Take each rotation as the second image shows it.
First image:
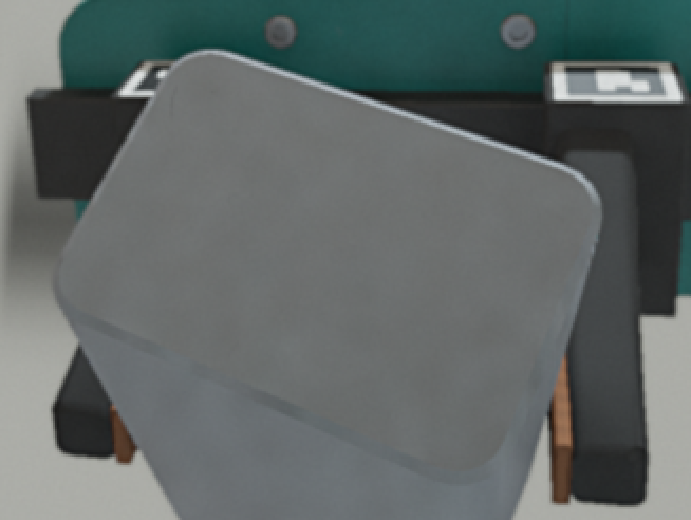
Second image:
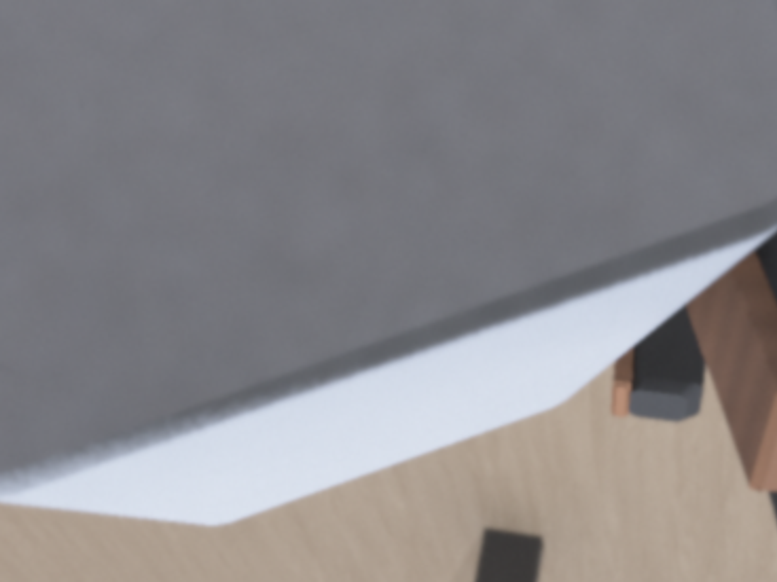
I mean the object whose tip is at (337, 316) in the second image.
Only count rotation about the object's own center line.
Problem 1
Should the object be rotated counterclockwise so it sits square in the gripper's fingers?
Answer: No
